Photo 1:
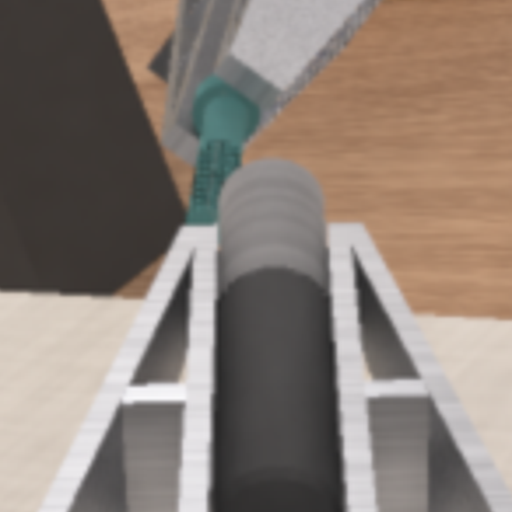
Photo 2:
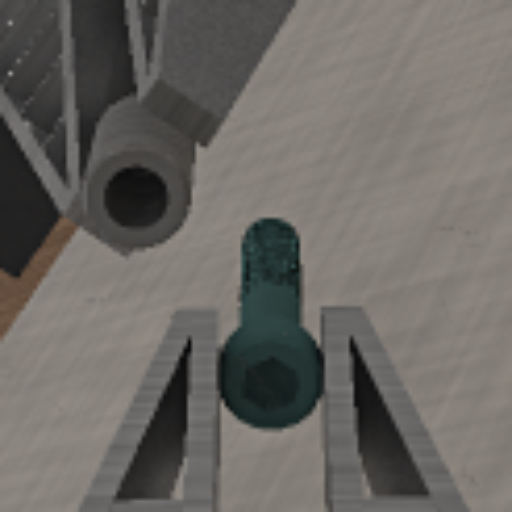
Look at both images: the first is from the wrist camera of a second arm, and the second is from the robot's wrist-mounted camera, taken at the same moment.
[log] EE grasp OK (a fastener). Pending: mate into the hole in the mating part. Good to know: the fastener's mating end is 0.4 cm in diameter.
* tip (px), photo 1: (209, 227)
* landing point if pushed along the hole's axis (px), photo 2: (270, 203)
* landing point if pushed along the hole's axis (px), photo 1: (207, 291)
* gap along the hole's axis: 9.3 mm
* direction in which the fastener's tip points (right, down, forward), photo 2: [0.02, -0.27, 0.96]
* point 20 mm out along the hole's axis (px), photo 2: (120, 287)
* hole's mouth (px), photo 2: (136, 197)
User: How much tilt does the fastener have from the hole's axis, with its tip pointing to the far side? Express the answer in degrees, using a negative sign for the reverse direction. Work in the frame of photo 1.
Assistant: -2
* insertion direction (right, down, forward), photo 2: [0.01, -0.21, 0.98]
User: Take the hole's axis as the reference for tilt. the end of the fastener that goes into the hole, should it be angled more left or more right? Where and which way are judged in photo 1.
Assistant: right
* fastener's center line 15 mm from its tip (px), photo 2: (270, 332)
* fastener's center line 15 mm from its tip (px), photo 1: (222, 140)
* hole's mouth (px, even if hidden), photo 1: (271, 200)
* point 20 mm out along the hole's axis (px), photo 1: (269, 75)
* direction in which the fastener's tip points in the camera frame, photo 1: [-0.04, 0.40, -0.91]
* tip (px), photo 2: (271, 243)
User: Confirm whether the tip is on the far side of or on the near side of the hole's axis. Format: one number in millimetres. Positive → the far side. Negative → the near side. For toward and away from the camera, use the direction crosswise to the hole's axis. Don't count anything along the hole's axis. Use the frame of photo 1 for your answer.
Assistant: 8.3
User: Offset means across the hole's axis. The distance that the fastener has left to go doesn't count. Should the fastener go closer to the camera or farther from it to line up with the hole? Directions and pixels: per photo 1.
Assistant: Closer
